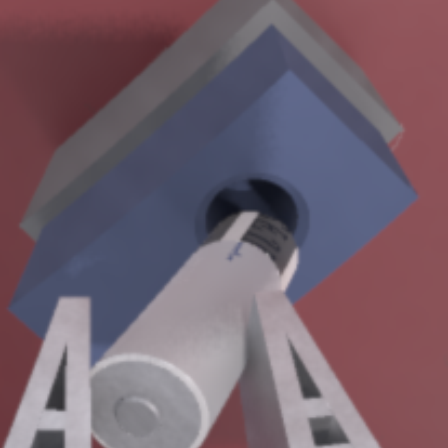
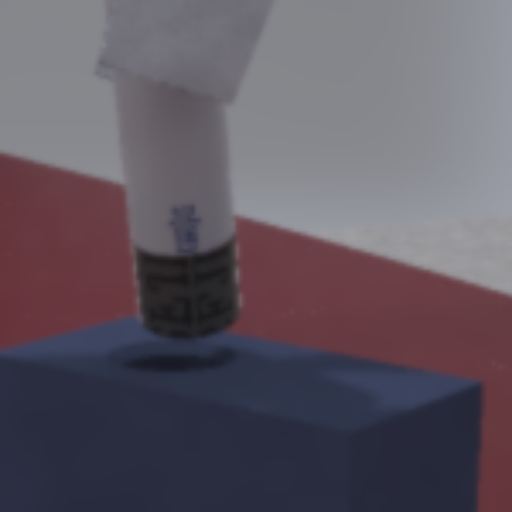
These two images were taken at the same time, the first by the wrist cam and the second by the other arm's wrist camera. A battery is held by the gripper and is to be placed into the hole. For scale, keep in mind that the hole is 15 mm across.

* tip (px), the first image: (252, 253)
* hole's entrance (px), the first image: (252, 224)
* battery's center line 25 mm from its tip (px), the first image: (208, 319)
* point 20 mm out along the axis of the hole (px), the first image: (259, 283)
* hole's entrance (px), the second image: (172, 355)
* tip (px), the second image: (190, 315)
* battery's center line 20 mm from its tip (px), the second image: (178, 186)
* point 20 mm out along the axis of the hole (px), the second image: (170, 214)
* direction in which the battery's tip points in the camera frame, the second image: [0.12, 0.80, 0.59]
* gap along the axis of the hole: 6 mm
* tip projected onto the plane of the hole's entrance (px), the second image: (190, 355)
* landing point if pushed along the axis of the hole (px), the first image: (250, 238)

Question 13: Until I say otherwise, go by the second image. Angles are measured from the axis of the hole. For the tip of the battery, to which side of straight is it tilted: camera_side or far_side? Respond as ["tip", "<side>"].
["tip", "far_side"]
